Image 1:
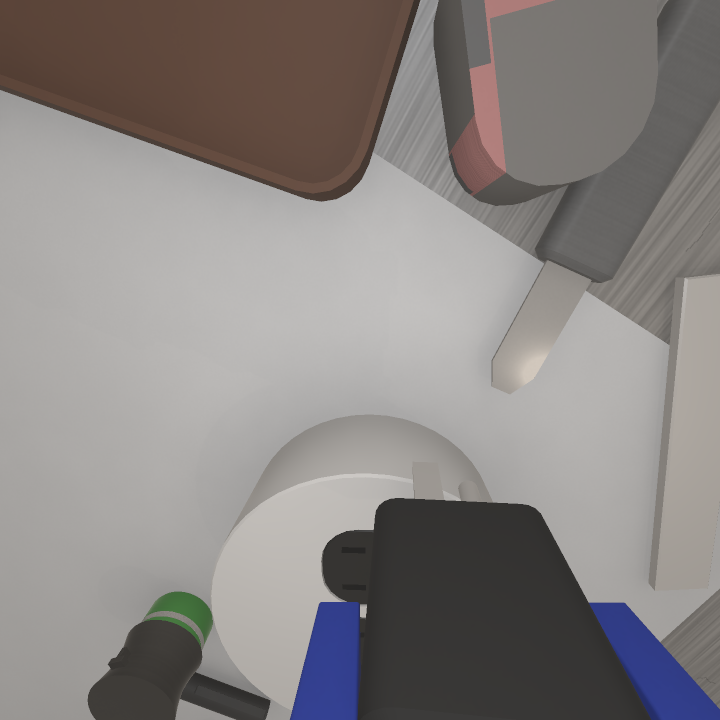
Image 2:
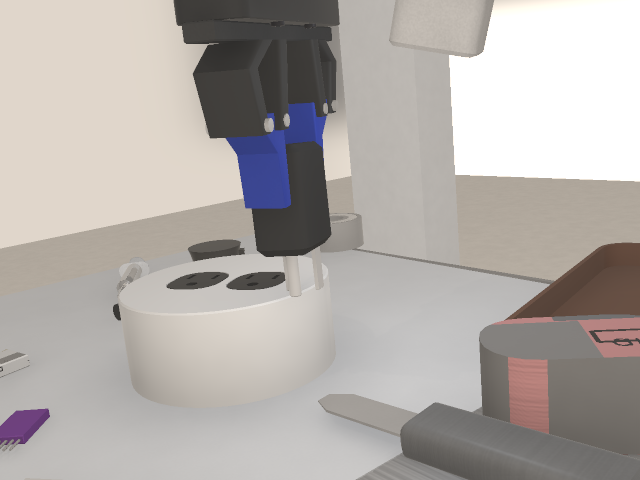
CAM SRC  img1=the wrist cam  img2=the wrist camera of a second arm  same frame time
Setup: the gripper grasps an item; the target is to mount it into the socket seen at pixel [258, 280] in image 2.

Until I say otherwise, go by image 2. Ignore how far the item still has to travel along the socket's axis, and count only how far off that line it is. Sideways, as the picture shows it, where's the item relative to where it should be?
Too far right

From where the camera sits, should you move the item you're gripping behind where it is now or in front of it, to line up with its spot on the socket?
Behind

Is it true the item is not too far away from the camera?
Yes

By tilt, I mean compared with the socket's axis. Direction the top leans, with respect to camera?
Away from the camera.

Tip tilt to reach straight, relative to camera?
3° away from the camera.
